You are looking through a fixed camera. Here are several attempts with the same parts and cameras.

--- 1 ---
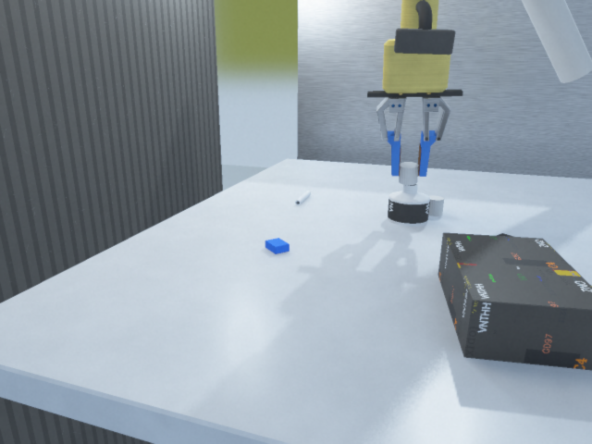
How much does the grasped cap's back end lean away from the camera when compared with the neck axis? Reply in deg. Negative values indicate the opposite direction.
-9
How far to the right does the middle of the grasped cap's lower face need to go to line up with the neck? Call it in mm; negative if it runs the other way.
3.9
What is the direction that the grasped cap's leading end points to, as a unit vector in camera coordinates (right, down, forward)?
[0.05, 0.89, 0.46]

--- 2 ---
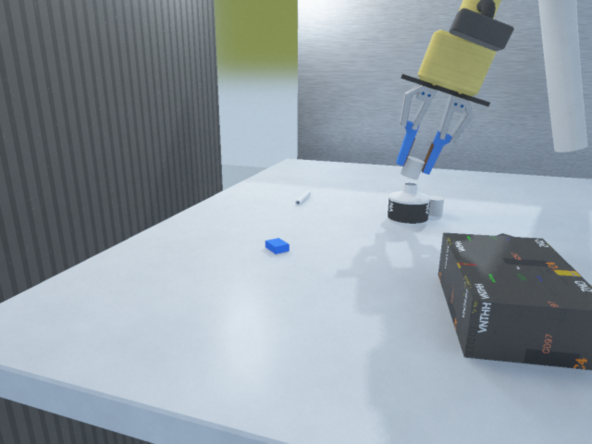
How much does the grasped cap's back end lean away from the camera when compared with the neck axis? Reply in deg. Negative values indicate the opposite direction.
0
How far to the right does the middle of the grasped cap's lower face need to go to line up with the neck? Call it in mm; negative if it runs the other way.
3.1
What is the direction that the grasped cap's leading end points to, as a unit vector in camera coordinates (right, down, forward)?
[-0.29, 0.88, 0.37]

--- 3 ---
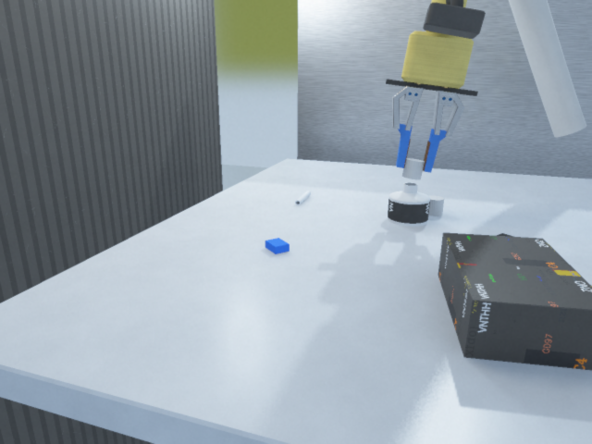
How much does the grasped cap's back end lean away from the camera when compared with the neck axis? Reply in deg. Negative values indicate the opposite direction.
4
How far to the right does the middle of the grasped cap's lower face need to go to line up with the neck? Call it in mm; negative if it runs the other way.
-0.1
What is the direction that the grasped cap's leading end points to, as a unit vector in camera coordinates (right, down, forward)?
[-0.13, 0.95, 0.29]

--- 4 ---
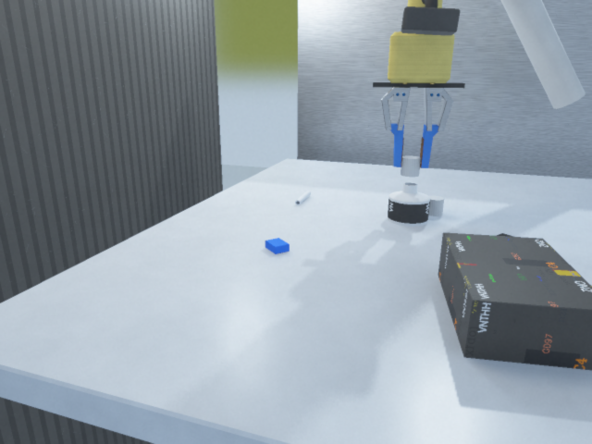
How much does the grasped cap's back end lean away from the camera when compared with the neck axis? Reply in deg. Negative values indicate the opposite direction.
0
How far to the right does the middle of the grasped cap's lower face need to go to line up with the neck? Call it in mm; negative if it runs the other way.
2.3
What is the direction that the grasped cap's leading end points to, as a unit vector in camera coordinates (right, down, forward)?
[0.00, 0.95, 0.32]

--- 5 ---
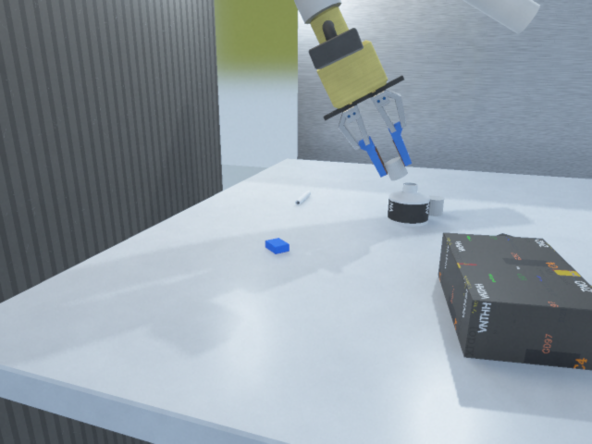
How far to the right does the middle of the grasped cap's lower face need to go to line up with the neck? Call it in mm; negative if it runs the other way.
16.0
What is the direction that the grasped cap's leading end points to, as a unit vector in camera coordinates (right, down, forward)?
[0.47, 0.85, 0.24]

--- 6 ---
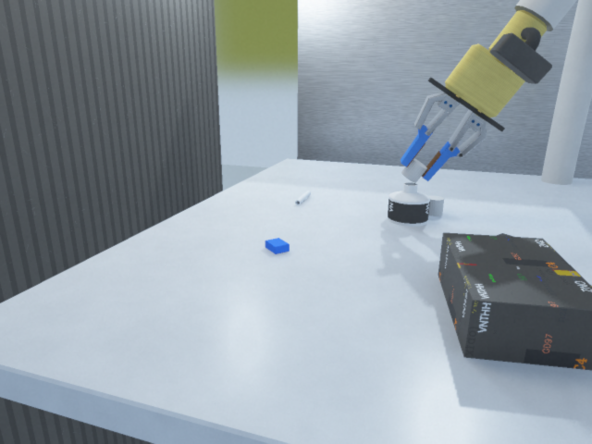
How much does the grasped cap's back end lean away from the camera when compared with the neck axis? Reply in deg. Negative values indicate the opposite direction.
-1
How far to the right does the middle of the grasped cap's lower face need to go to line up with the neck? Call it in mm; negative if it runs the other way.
3.4
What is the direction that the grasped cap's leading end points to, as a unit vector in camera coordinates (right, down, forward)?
[-0.52, 0.75, 0.42]
